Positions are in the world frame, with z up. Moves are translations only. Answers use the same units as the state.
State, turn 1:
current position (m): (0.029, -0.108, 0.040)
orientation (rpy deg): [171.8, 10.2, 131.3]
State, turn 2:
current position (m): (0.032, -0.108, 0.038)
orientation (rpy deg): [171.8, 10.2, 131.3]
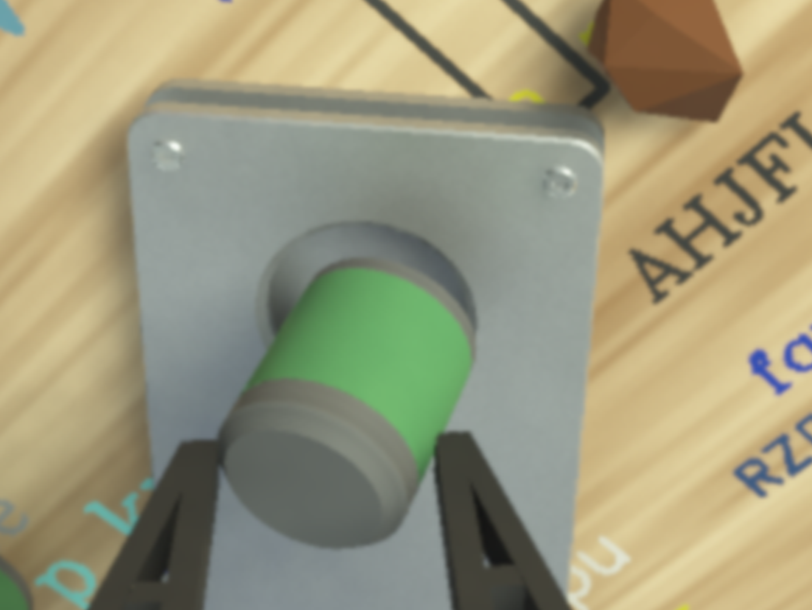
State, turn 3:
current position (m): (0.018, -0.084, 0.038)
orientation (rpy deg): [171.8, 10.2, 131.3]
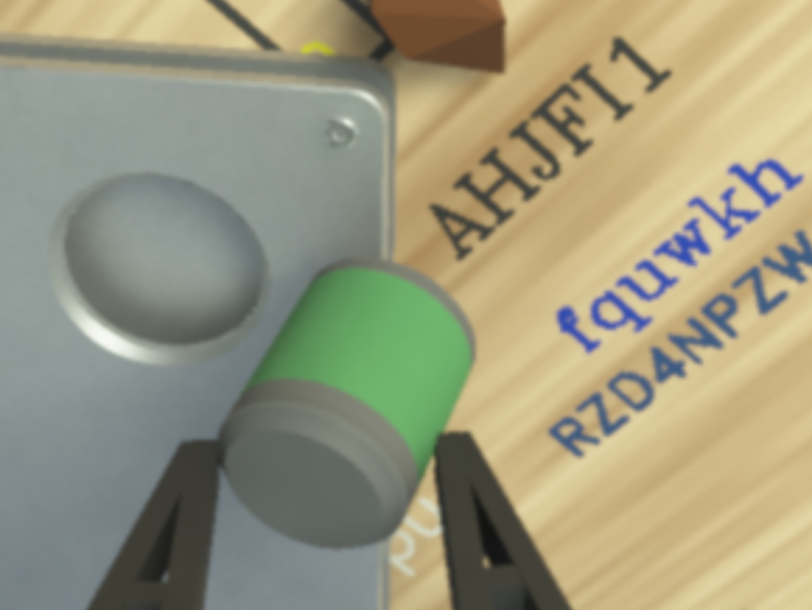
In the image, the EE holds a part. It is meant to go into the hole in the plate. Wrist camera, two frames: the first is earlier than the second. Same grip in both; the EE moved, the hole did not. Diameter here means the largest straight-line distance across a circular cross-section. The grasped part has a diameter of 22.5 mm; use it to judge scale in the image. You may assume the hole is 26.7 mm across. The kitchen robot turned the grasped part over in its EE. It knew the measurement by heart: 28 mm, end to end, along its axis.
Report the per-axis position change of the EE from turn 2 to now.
(-0.014, 0.024, 0.000)
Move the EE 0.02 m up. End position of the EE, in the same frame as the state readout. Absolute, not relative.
(0.018, -0.084, 0.058)
